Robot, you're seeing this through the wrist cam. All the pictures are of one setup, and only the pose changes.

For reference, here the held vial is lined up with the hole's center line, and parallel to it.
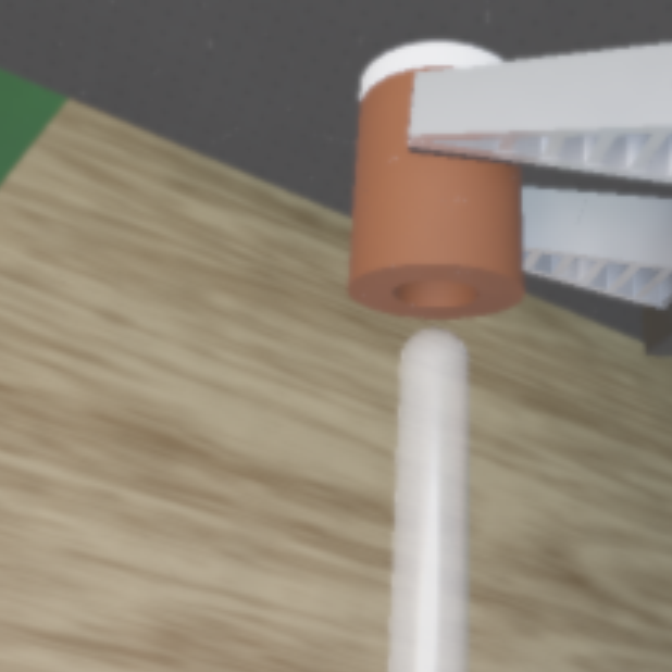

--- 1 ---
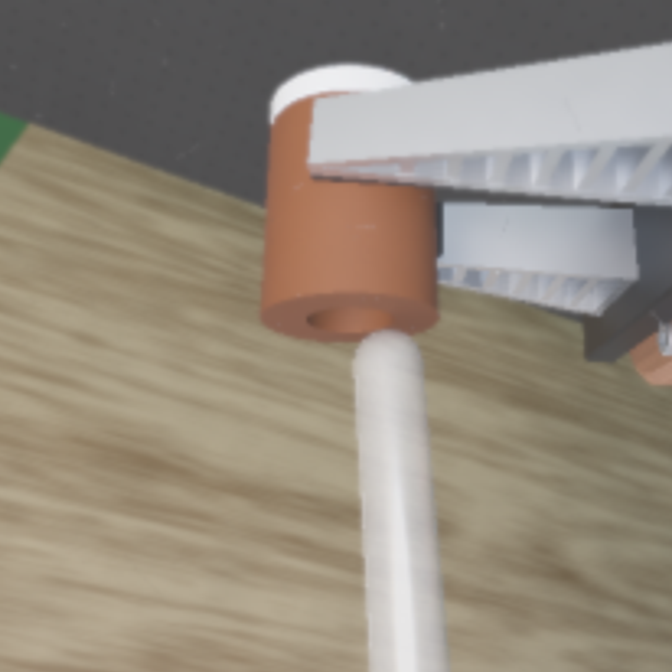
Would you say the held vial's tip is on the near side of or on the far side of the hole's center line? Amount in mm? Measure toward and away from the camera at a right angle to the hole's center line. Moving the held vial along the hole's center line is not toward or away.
near side, 0.8 mm
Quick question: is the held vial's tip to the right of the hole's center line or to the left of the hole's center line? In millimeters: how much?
right, 4.3 mm
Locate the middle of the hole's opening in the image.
[350, 320]
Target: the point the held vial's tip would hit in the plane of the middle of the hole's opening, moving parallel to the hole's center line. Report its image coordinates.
[385, 318]

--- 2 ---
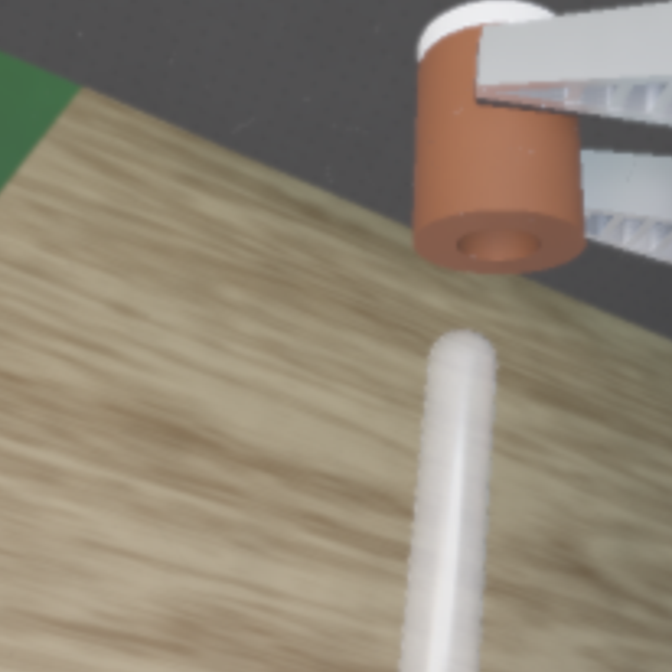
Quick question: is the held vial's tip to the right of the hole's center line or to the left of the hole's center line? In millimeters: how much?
left, 4.3 mm
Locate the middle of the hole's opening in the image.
[498, 245]
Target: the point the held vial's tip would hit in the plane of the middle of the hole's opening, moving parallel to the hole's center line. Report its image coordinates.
[465, 245]

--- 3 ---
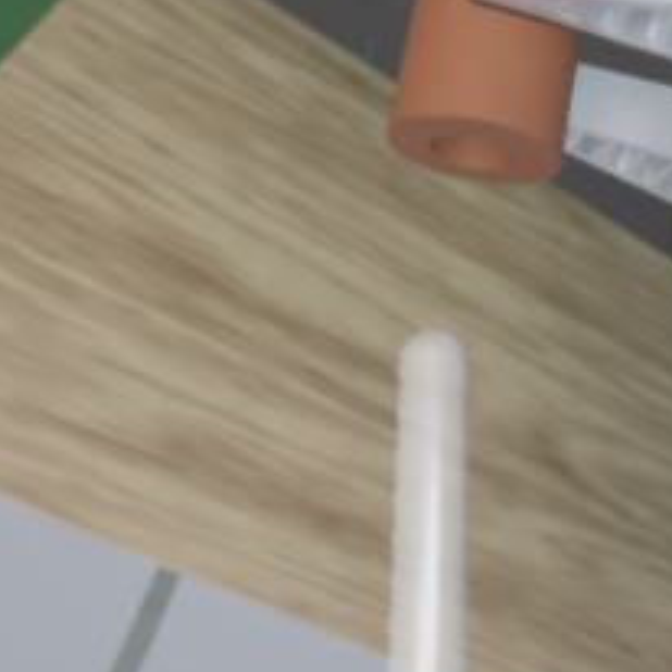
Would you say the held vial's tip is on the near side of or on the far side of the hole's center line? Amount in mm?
far side, 4.4 mm
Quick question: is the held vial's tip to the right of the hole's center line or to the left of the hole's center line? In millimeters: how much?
left, 0.3 mm
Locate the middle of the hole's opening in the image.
[472, 153]
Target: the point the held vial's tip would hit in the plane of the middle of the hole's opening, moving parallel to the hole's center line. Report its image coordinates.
[467, 164]

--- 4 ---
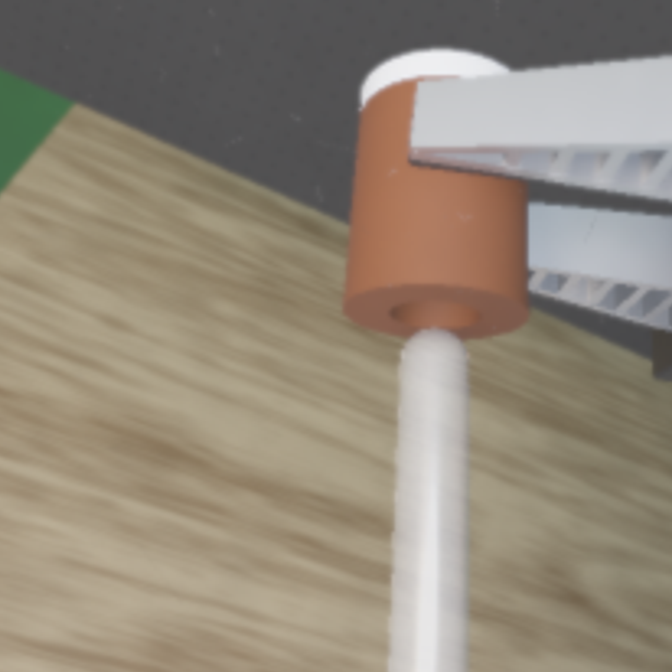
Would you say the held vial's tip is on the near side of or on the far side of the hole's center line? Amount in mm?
far side, 3.8 mm
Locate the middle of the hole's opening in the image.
[435, 315]
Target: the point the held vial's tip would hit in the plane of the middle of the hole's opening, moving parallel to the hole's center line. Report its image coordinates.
[435, 324]

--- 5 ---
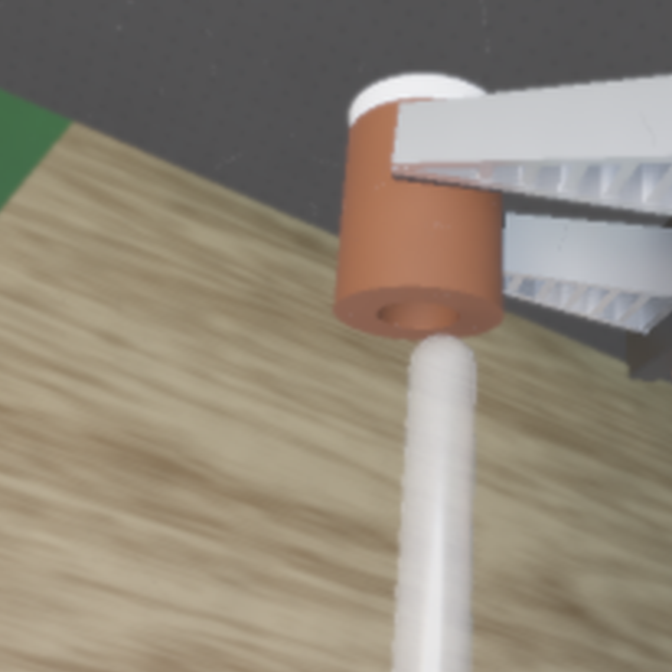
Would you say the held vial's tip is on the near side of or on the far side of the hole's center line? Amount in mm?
near side, 1.4 mm
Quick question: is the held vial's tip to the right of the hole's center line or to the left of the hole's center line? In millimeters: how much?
right, 3.4 mm
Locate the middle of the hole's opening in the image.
[418, 316]
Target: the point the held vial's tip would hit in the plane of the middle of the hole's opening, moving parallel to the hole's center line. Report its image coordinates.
[444, 313]

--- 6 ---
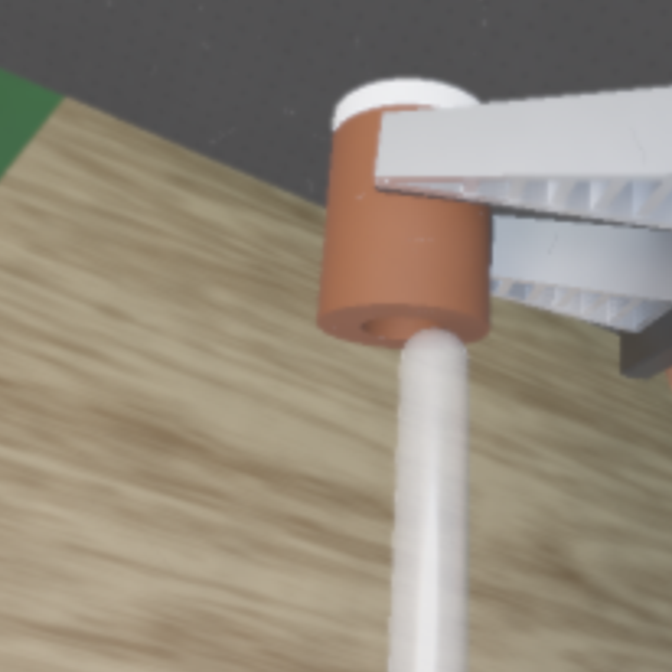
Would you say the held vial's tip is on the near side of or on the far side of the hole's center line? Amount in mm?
near side, 3.6 mm
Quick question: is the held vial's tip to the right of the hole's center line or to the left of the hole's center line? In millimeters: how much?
right, 4.0 mm
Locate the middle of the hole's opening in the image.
[403, 328]
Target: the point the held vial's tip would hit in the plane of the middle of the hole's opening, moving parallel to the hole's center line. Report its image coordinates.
[435, 322]

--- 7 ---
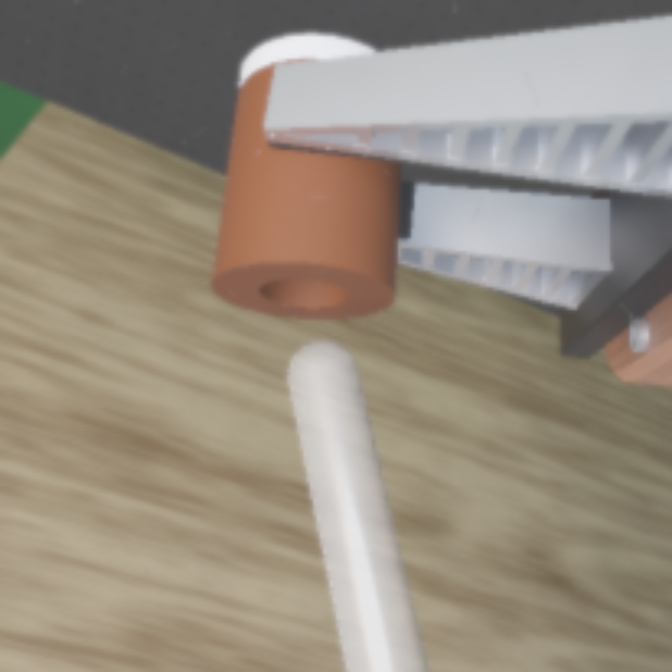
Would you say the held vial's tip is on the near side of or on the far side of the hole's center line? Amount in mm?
far side, 2.7 mm
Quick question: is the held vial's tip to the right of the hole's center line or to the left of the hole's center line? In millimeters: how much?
right, 1.9 mm
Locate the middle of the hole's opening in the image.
[304, 294]
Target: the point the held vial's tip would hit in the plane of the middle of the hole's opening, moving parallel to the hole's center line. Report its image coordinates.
[319, 302]
